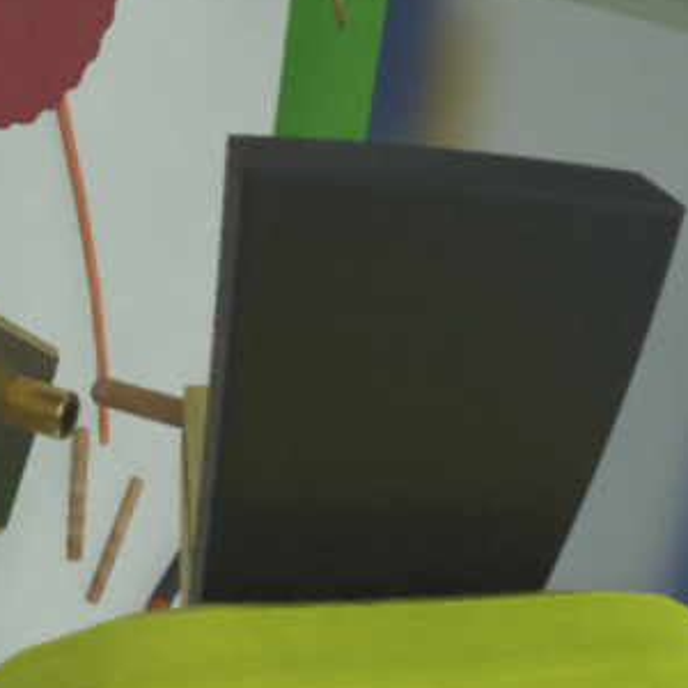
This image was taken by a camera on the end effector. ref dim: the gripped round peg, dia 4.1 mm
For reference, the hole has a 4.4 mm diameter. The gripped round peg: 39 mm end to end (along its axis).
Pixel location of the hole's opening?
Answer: [69, 416]

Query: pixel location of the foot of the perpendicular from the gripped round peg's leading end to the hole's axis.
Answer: [87, 422]

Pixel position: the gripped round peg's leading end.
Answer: [95, 389]

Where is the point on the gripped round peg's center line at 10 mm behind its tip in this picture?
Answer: [160, 407]

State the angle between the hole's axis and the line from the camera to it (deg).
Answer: 67

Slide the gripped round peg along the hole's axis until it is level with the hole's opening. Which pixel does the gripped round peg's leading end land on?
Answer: [76, 383]
